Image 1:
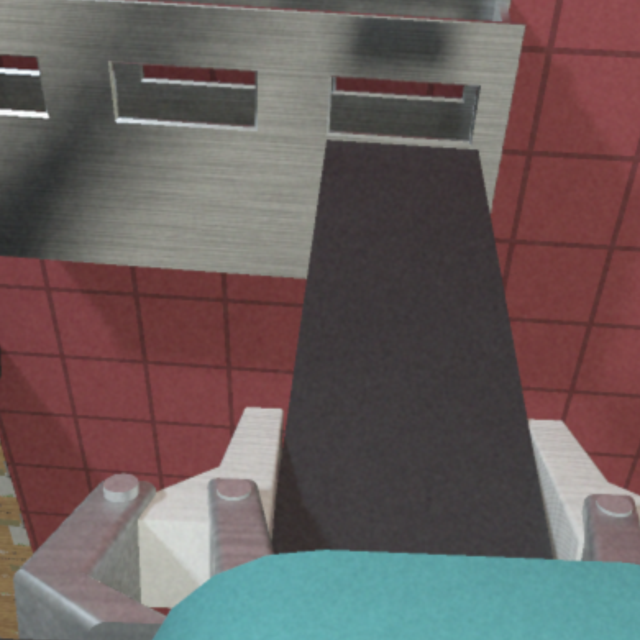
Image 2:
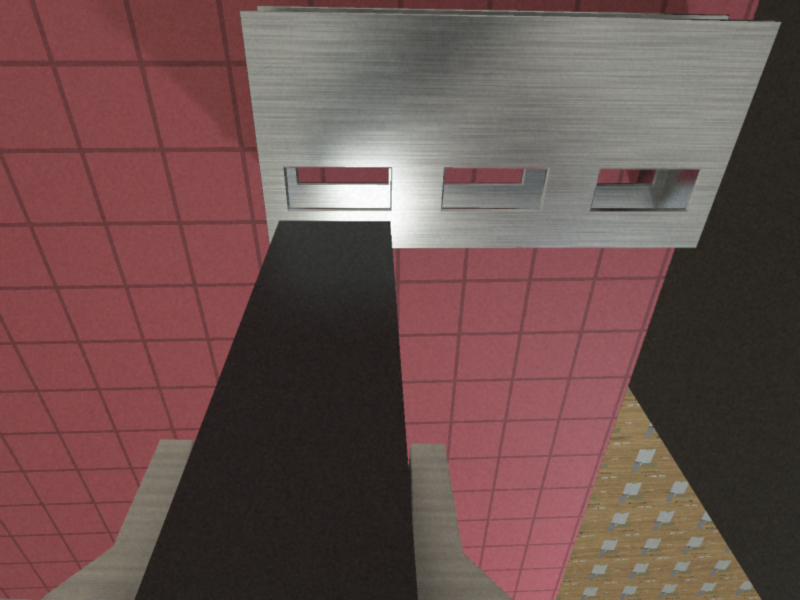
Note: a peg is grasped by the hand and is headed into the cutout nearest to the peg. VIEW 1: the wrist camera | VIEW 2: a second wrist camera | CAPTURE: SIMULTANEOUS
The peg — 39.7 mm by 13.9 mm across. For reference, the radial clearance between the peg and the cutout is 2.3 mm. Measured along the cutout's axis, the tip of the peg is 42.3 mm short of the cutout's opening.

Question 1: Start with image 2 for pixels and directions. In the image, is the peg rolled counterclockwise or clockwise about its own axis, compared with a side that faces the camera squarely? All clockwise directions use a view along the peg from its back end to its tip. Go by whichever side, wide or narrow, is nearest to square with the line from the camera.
counterclockwise
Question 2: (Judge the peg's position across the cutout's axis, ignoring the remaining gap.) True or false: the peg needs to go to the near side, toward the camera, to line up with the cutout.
True
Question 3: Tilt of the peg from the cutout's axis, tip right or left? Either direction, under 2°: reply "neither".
neither
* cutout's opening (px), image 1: (401, 111)
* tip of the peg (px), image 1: (399, 168)
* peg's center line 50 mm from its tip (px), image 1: (401, 277)
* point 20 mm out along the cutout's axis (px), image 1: (401, 140)
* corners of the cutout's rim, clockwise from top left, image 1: (331, 78), (477, 87), (469, 143), (328, 133)
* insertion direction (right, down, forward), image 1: [0.07, -0.59, 0.80]
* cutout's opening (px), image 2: (339, 189)
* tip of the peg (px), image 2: (336, 238)
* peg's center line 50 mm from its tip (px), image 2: (325, 316)
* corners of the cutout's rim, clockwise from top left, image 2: (285, 168), (390, 168), (390, 209), (289, 209)
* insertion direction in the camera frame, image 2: [-0.04, -0.54, 0.84]
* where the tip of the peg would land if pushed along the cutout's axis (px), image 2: (341, 195)
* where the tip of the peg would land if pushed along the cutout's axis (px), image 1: (399, 103)
